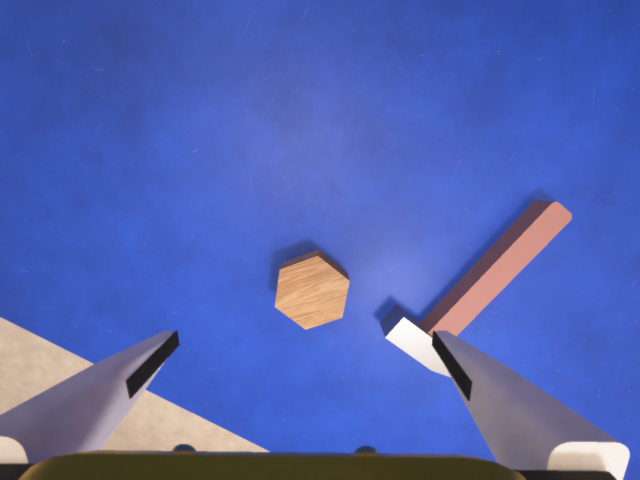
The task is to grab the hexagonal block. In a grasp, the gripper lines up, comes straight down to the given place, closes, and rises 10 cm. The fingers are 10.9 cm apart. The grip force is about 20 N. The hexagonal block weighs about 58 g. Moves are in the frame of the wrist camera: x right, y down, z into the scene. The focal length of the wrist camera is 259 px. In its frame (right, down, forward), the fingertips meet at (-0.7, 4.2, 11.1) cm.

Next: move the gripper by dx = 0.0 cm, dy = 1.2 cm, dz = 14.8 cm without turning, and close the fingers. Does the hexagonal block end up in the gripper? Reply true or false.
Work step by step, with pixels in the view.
Open fingertips: (259, 294) and (367, 293)
Their height above the table: 1.9 cm
Way in: clear.
The fingers overlap it by 0.5 cm from their tips.
Width at the pads: 6.9 cm
Once gripped, the pads press on it about 10° from head-on.
Weight: about 58 g
Center of mass: (312, 289), 0.2 cm horizontally from the middle of where it's gripped
The pads can hold that.
Answer: true
